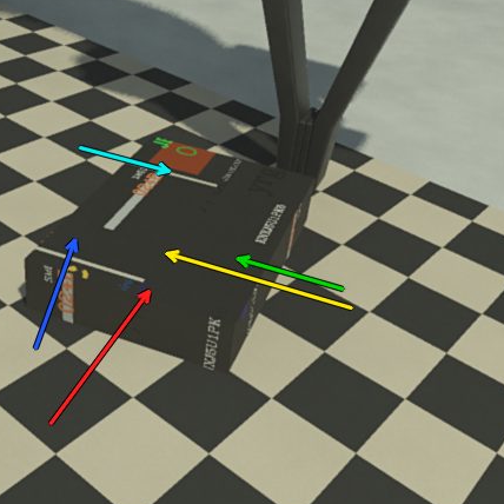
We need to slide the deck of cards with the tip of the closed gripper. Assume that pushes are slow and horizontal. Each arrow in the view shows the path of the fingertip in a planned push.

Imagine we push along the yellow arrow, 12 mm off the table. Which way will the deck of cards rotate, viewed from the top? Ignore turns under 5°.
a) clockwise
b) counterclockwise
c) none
a
